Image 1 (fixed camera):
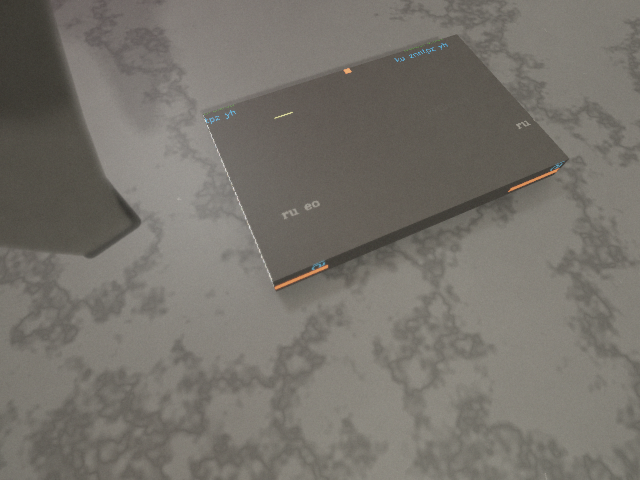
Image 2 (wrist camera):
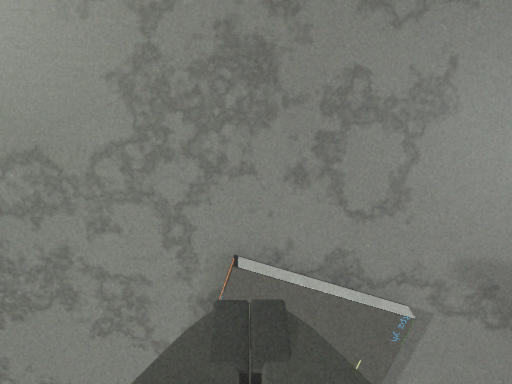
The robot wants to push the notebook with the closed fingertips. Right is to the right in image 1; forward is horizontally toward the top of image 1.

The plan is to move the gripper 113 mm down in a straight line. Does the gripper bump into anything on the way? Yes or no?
Yes
